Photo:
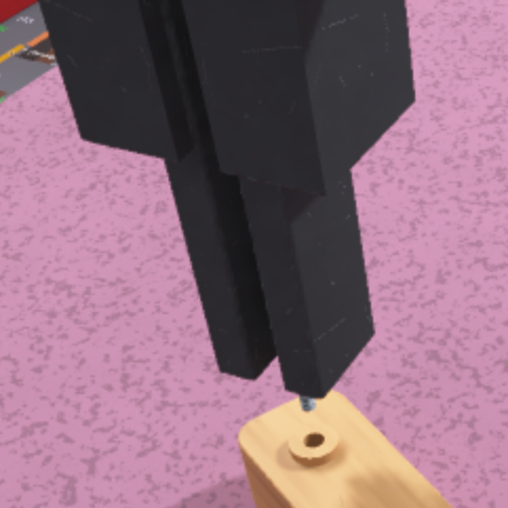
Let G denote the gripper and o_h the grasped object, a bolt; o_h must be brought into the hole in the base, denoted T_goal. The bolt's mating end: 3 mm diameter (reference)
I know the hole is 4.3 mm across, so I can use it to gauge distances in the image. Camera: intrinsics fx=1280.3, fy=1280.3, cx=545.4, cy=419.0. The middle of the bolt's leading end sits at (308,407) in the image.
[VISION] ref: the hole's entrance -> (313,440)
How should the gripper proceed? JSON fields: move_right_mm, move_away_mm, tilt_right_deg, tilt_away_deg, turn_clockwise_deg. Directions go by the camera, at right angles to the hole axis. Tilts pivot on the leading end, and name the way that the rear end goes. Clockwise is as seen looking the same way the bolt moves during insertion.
{"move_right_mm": -0.3, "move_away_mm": 0.5, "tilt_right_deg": 0, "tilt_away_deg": 0, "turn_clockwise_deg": 0}
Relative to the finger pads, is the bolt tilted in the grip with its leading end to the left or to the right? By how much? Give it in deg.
Hard to tell from this view: probably between 32° left and 13° right. A closer look or another angle would help.
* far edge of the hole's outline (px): (312,432)
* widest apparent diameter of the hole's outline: 22 px
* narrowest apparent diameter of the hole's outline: 15 px
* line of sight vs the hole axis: 47°
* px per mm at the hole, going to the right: 5.1
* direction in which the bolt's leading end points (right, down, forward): [0.02, 0.72, 0.69]
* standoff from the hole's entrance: 9.4 mm
